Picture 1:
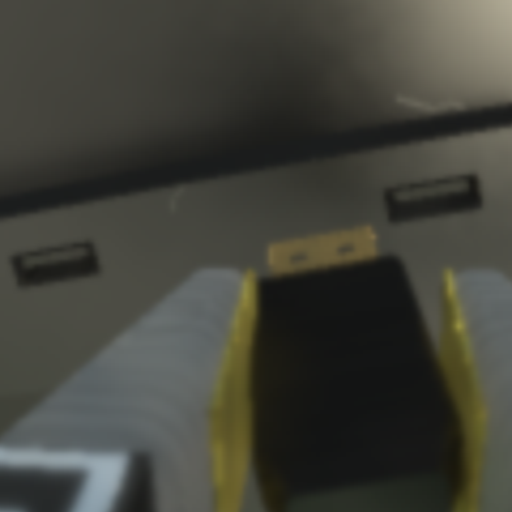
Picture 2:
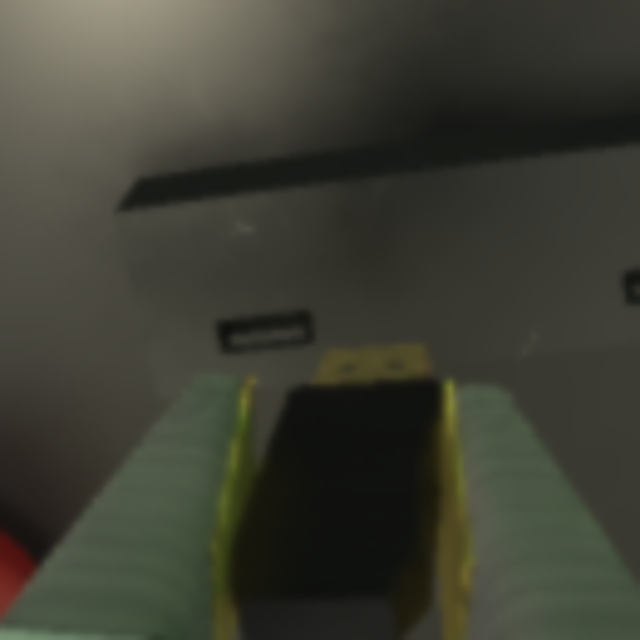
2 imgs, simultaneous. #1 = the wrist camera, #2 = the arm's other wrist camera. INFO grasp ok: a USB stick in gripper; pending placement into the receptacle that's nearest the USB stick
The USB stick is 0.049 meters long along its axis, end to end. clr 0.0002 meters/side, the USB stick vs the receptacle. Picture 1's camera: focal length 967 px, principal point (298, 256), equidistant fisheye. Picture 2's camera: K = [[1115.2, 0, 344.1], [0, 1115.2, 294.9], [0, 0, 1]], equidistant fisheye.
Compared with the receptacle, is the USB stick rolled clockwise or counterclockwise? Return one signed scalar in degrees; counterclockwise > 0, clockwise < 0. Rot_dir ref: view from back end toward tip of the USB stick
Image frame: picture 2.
-1
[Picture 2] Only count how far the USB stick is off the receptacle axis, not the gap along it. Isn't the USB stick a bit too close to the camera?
Yes
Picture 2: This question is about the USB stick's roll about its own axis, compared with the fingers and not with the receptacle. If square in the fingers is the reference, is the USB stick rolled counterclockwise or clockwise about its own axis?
Counterclockwise
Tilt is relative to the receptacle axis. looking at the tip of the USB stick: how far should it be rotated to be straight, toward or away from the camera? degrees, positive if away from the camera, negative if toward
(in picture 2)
-2°
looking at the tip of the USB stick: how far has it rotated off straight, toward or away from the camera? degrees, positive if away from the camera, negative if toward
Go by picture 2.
+2°
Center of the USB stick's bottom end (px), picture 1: (322, 252)
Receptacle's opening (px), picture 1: (433, 198)
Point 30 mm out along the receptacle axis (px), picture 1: (460, 284)
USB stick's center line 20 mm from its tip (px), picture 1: (336, 330)
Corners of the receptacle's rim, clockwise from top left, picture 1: (383, 189), (477, 172), (482, 208), (389, 224)
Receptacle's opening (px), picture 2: (265, 332)
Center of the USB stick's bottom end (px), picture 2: (377, 364)
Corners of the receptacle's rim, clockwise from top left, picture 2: (213, 321), (310, 309), (316, 344), (221, 355)
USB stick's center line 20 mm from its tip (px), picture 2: (359, 447)
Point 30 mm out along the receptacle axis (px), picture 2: (237, 459)
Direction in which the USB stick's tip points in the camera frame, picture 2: [0.12, -0.35, 0.93]
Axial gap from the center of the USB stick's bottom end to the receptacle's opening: 12.8 mm
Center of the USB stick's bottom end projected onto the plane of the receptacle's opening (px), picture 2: (378, 317)
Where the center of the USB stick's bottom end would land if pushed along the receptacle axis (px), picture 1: (323, 219)
